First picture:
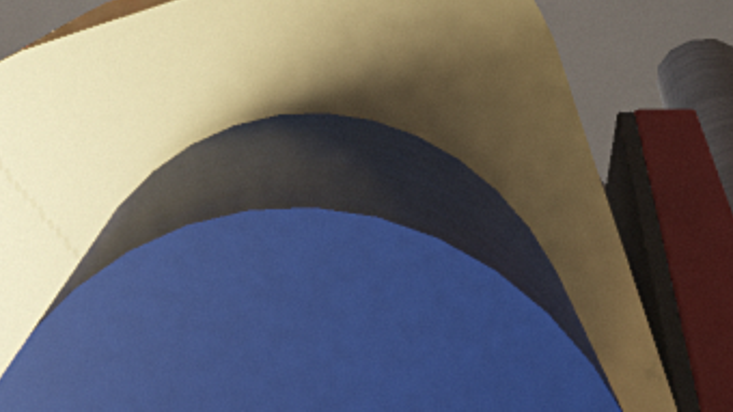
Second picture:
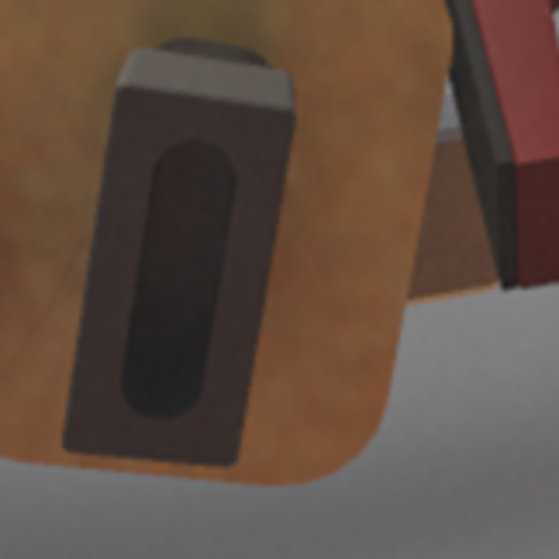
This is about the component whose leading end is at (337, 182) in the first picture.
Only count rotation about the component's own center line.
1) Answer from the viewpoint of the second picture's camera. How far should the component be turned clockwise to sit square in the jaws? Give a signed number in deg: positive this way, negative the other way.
-18
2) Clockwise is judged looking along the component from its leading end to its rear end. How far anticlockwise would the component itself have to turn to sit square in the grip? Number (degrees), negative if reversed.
18
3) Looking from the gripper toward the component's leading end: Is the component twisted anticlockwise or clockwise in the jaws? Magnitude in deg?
anticlockwise, 18°
